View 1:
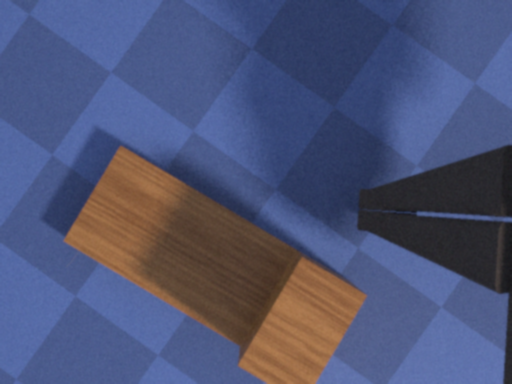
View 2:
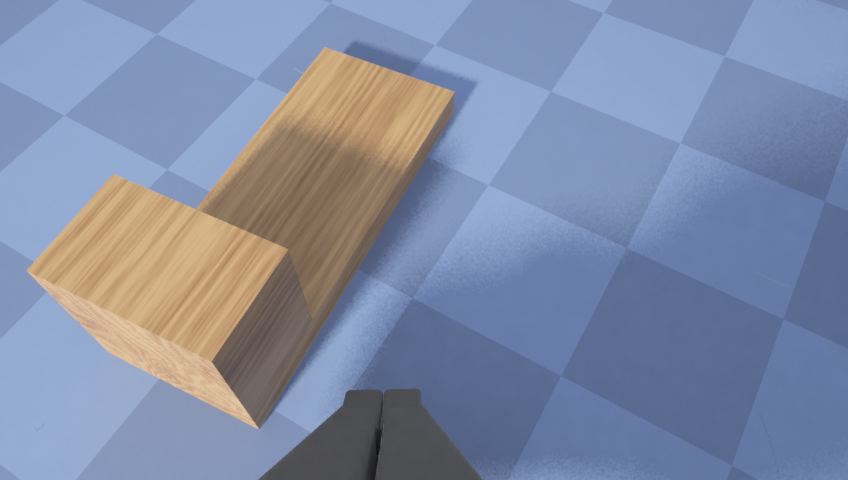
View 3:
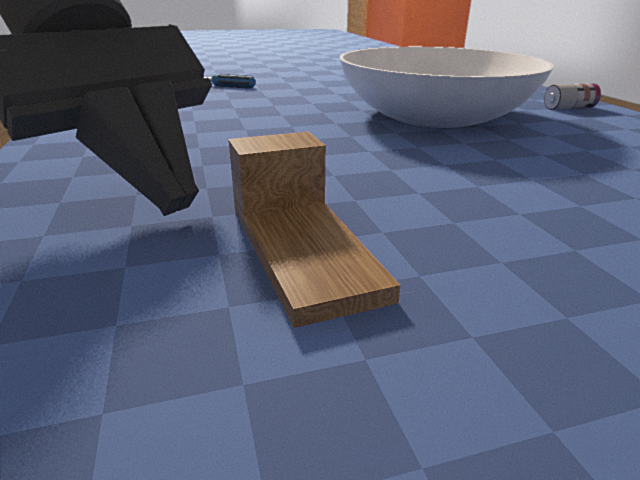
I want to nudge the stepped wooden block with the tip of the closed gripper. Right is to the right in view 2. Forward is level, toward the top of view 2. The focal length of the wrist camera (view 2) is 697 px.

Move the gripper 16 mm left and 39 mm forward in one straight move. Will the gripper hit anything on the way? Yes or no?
Yes
